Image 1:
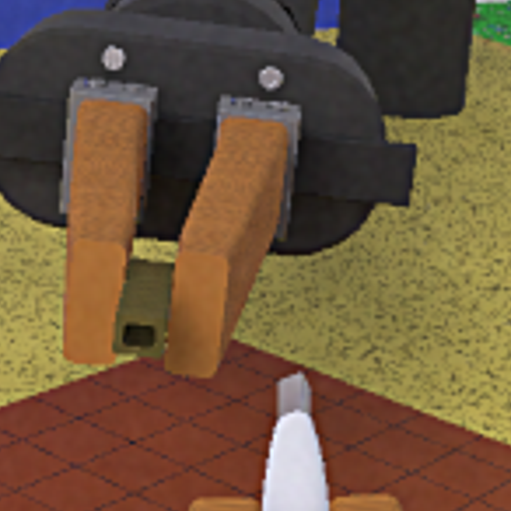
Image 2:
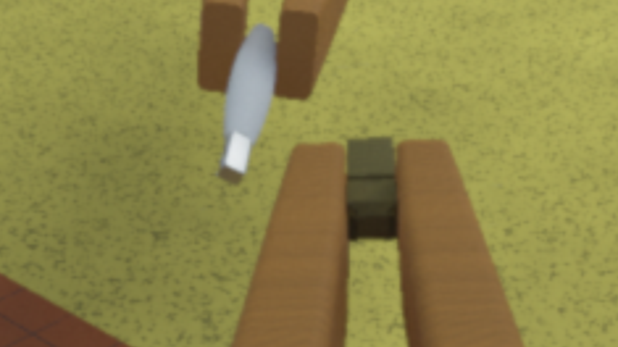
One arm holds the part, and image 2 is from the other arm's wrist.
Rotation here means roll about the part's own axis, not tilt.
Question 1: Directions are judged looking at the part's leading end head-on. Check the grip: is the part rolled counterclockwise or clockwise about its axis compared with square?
clockwise
